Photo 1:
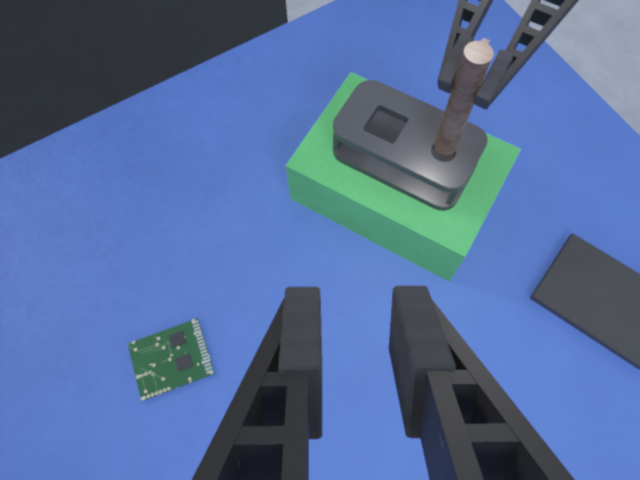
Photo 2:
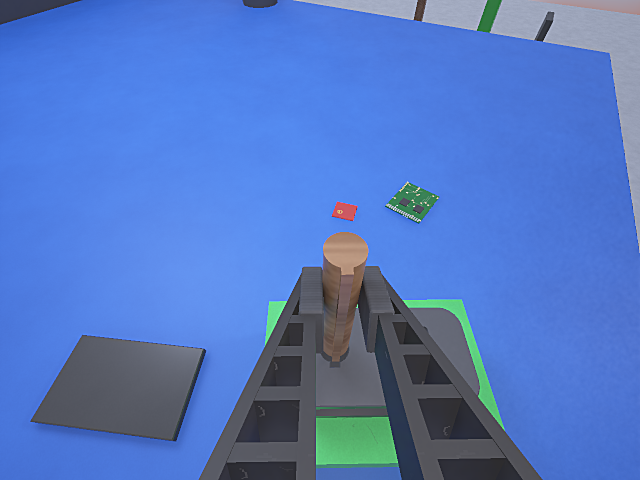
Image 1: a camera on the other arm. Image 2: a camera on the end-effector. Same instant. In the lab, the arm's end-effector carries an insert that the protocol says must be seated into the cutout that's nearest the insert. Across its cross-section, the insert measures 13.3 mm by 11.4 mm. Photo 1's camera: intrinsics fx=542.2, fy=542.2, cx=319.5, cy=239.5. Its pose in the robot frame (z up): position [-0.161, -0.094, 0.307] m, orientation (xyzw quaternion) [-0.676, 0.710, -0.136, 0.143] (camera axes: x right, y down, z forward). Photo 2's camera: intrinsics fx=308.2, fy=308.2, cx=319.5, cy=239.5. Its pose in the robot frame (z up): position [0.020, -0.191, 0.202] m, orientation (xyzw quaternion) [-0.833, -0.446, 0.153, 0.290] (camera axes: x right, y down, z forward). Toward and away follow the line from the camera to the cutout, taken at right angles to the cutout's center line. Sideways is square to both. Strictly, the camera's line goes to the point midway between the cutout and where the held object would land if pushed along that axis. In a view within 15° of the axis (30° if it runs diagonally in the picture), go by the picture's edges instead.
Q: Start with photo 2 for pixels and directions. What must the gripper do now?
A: It's lined up and straight, so push it straight in.
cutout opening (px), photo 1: (443, 150)
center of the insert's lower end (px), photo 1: (445, 145)
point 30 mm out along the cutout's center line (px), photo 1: (456, 116)
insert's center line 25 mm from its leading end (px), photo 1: (456, 115)
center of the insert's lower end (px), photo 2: (334, 343)
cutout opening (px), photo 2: (334, 347)
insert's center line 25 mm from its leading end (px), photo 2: (337, 318)
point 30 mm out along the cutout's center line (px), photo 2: (337, 318)
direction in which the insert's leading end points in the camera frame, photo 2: [0.00, 0.62, 0.78]
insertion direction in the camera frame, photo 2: [0.00, 0.62, 0.78]
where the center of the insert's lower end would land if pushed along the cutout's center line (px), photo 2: (334, 347)
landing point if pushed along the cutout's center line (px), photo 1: (443, 150)
